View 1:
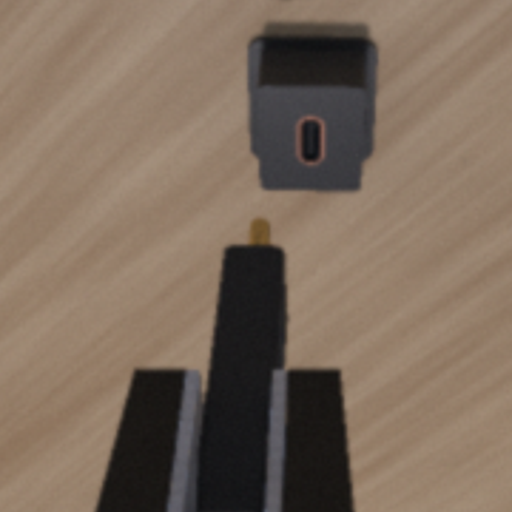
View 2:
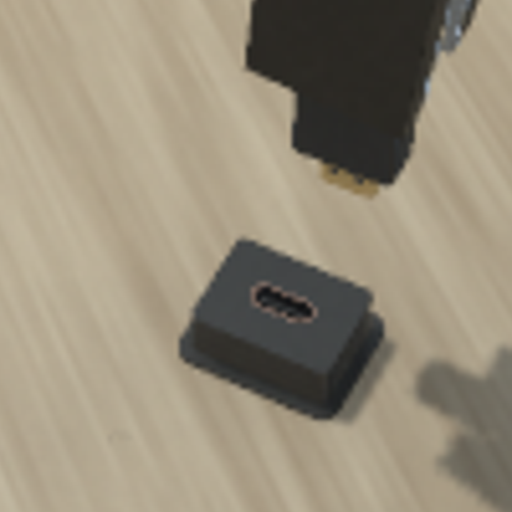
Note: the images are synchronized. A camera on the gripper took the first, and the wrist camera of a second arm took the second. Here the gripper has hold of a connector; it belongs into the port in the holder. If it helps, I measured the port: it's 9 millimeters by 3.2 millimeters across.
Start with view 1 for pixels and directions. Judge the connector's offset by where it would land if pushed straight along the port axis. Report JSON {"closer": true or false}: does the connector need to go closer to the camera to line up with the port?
{"closer": false}
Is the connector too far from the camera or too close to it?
Too close to the camera, by 6.2 mm.
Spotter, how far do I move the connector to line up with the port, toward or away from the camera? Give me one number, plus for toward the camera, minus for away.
-6.2 mm
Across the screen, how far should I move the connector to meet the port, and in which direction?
6.1 mm to the right
